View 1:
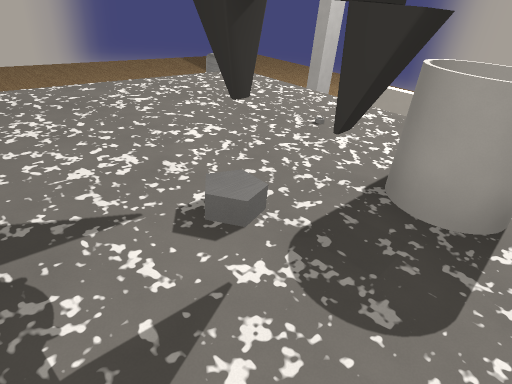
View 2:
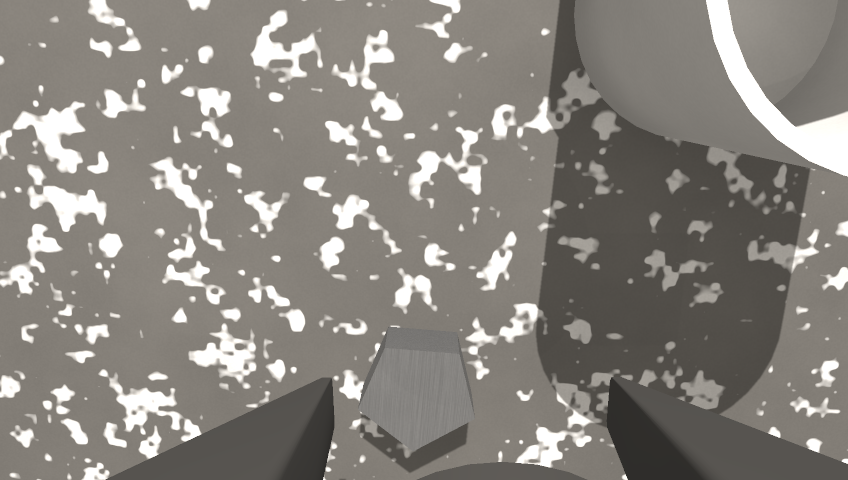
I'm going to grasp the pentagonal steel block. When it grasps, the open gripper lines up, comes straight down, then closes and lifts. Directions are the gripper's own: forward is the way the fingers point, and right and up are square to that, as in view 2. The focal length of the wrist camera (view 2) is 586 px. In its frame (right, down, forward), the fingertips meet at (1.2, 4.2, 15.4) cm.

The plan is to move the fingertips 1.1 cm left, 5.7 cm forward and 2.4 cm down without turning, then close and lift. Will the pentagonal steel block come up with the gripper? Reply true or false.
true

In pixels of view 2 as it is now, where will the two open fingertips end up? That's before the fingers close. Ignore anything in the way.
(331, 378) and (527, 378)
